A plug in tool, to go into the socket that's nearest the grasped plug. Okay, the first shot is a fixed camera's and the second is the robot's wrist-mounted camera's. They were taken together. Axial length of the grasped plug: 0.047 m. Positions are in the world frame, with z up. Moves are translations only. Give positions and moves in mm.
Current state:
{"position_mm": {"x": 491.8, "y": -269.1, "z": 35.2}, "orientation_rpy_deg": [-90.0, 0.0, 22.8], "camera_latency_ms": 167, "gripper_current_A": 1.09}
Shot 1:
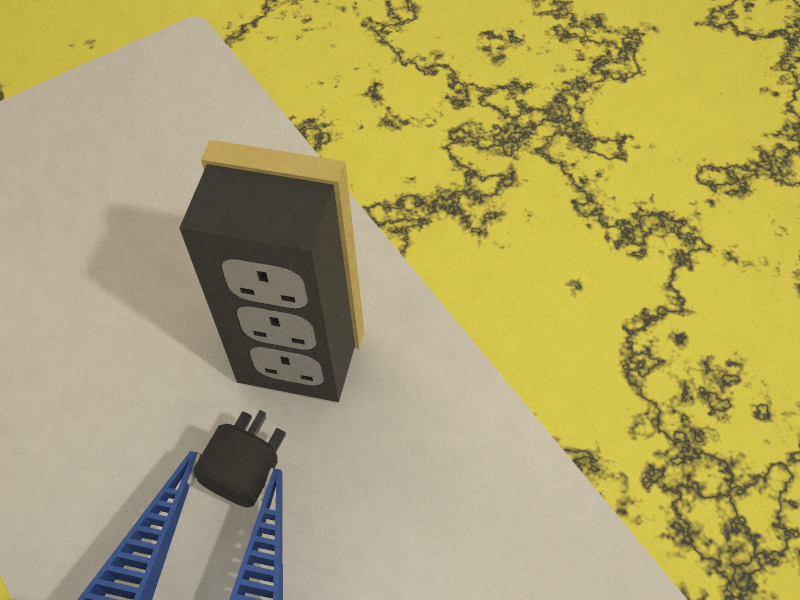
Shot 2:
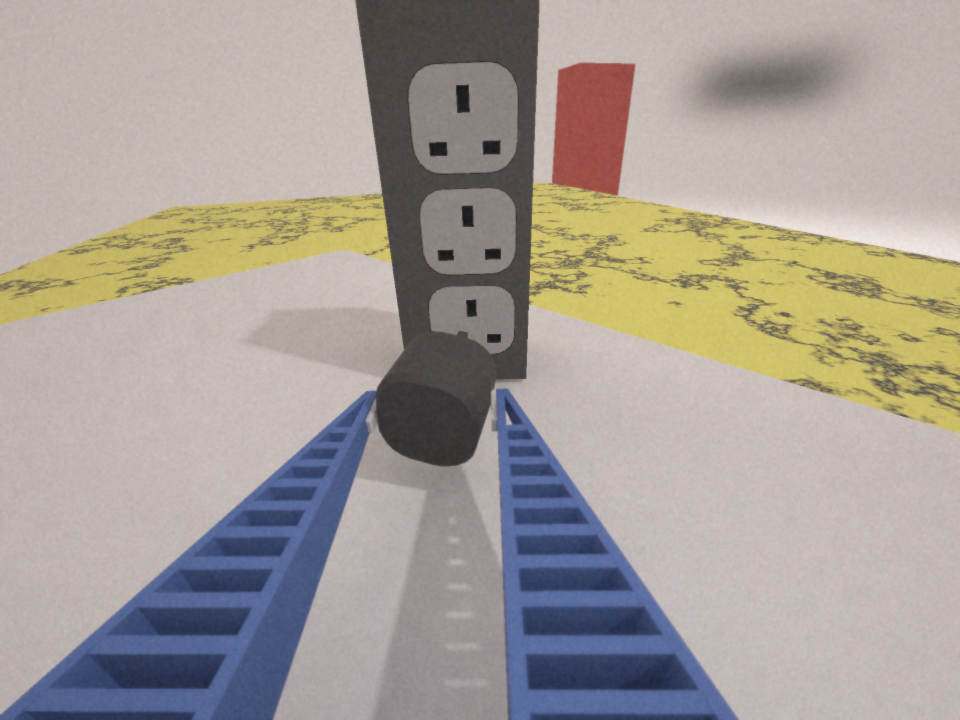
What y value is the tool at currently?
-269.1
